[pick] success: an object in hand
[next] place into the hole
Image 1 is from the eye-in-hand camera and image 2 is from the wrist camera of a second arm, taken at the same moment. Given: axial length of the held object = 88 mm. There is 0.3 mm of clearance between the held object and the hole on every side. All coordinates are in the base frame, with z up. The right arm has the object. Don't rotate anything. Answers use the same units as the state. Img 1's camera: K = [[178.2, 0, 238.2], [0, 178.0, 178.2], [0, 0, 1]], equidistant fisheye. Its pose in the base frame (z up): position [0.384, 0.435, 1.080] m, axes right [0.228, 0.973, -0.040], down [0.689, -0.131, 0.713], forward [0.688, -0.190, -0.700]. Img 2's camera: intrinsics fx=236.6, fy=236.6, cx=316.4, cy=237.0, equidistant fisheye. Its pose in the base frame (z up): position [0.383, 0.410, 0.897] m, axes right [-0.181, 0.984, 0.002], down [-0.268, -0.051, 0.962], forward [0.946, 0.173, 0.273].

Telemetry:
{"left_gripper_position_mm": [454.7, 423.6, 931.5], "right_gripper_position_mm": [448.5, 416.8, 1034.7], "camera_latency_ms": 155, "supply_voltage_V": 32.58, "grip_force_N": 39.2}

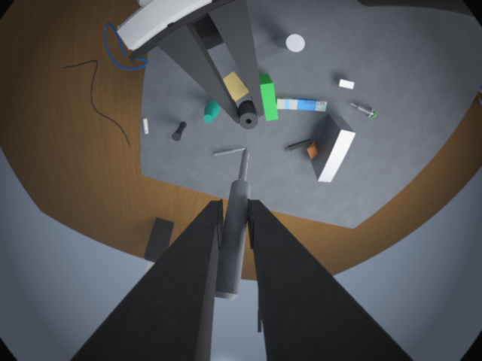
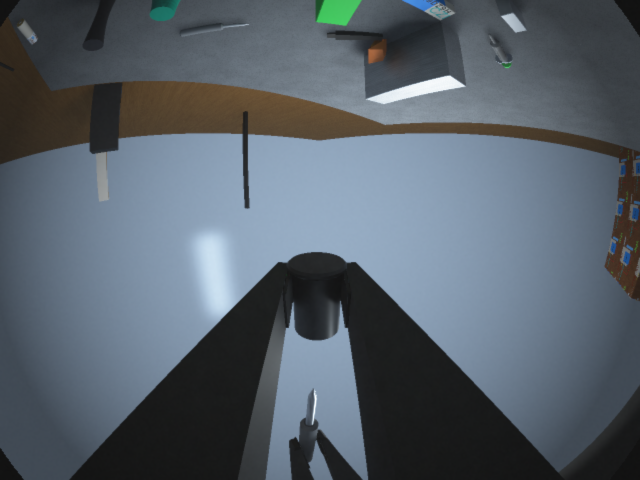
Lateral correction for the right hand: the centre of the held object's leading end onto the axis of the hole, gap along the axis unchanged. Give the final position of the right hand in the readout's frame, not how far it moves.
[448.8, 418.4, 1034.7]
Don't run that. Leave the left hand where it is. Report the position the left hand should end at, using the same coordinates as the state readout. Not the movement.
[454.7, 423.6, 931.5]
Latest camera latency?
155 ms
